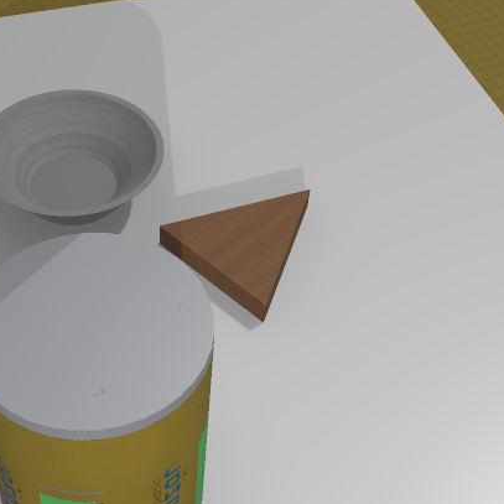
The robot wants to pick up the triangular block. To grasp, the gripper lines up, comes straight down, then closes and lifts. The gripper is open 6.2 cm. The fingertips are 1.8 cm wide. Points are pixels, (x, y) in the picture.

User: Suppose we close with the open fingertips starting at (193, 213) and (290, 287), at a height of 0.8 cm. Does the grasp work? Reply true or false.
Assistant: true
